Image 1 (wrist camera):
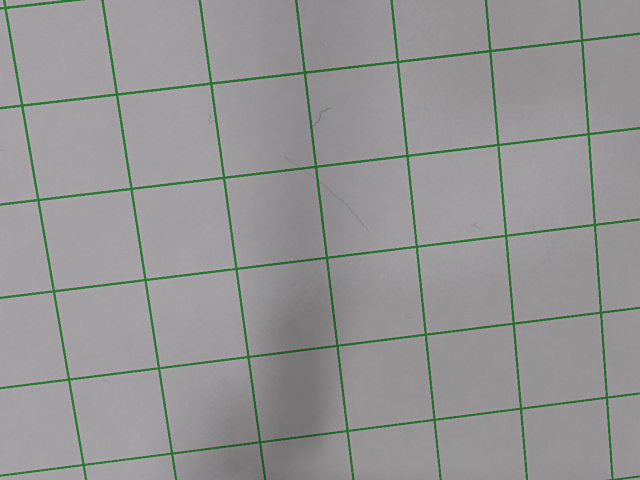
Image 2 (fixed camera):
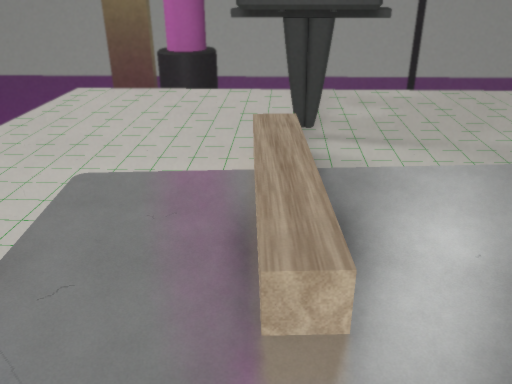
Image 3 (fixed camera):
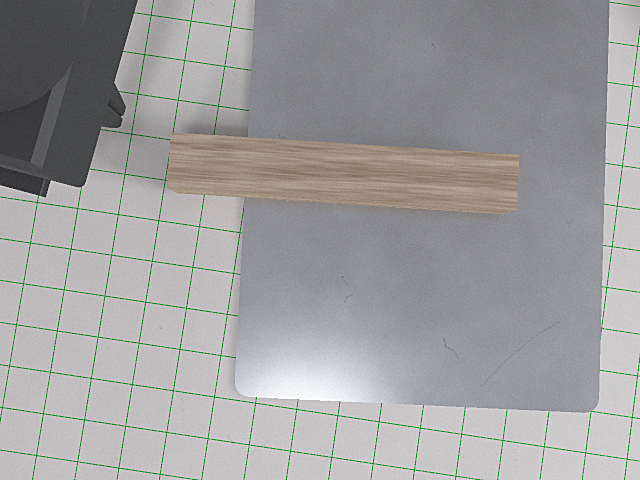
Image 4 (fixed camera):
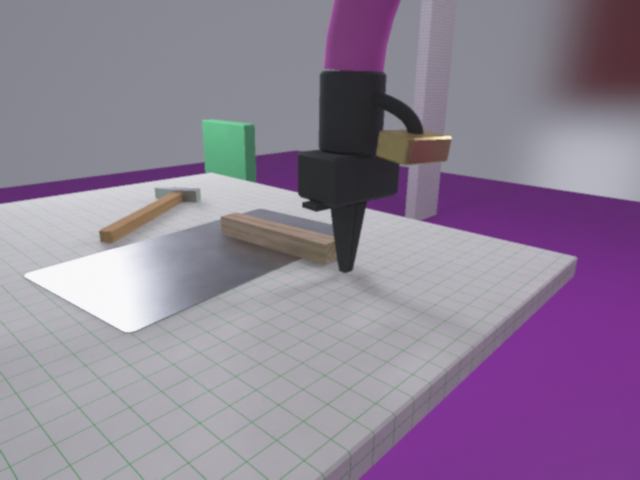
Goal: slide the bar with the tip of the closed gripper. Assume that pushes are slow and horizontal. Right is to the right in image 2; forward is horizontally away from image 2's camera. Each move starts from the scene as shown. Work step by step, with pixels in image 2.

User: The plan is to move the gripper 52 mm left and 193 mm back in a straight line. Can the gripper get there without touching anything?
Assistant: Path of the gripper's tip: (305, 126) to (221, 269)
Height above the table: 5 mm to 5 mm
After 33 mm, a finger hits the bar at (294, 113).
Answer: No

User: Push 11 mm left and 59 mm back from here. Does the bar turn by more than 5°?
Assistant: Center of mass: (284, 185)
Path: (305, 126) to (298, 152)
Looking along the push, its line passes 1 mm left of the center of mass.
That leaves almost no lever to turn it.
Answer: No

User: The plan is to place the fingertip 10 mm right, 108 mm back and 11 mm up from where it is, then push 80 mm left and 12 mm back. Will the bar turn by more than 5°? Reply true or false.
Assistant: Center of mass: (284, 185)
Path: (343, 163) to (195, 172)
Looking along the push, its line passes 17 mm right of the center of mass.
Pushing on the right turns it counterclockwise.
Answer: true

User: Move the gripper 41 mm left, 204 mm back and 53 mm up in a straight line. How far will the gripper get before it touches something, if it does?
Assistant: Path of the gripper's tip: (305, 126) to (246, 151)
Height above the table: 5 mm to 58 mm
After 34 mm, a finger hits the bar at (295, 113).
Answer: About 34 mm

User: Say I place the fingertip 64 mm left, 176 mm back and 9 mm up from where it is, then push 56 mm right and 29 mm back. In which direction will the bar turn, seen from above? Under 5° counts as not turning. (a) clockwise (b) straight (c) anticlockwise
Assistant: Center of mass: (284, 185)
Path: (193, 229) to (341, 268)
Looking along the push, its line passes 59 mm right of the center of mass.
Pushing on the right turns it counterclockwise.
Answer: c

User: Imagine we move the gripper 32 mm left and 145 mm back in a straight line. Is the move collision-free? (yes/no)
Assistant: Path of the gripper's tip: (305, 126) to (269, 212)
Height above the table: 5 mm to 5 mm
After 33 mm, a finger hits the bar at (295, 113).
Answer: no
